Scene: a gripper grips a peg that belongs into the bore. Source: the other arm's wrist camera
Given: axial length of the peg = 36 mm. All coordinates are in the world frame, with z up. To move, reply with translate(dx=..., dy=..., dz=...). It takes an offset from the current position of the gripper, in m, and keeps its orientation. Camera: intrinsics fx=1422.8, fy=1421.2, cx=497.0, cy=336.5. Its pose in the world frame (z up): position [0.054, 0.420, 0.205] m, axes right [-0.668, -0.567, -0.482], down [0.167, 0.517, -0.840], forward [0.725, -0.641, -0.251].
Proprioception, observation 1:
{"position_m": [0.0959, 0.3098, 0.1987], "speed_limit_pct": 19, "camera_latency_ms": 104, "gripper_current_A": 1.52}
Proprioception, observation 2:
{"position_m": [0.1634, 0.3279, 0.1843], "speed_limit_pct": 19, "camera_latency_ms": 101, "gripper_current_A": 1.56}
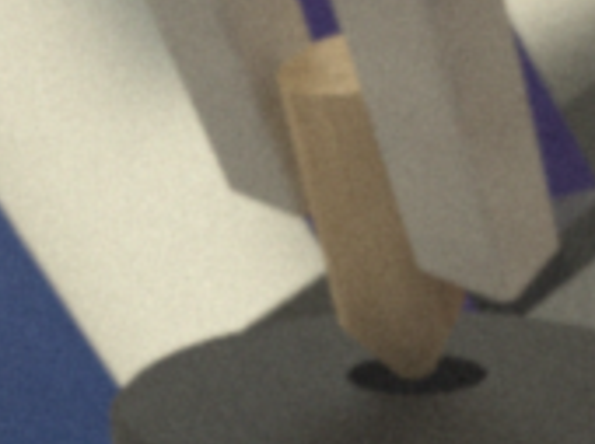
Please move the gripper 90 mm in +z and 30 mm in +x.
translate(dx=0.0300, dy=0.0000, dz=0.0900)
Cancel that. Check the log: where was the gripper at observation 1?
[0.0959, 0.3098, 0.1987]
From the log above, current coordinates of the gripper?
[0.1634, 0.3279, 0.1843]
